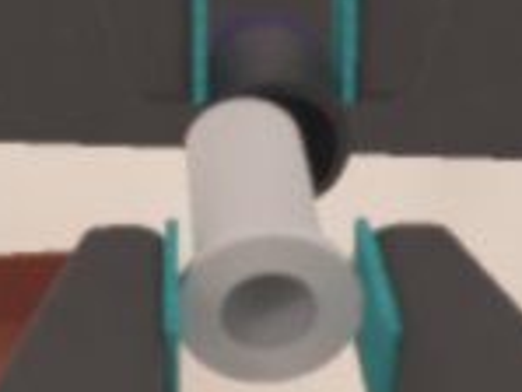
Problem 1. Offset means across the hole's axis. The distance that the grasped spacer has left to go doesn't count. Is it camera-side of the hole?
Yes.
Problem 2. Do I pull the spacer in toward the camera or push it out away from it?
Push it out away from the camera, 2 mm.
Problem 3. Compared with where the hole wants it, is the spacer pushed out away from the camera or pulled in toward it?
Pulled in
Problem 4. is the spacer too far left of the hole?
yes
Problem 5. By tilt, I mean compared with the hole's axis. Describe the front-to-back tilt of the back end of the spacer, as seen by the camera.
Leaning away from the camera
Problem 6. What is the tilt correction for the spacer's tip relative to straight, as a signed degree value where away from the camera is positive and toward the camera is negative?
+6°
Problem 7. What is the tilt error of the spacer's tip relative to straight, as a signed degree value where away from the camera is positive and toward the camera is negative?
-6°
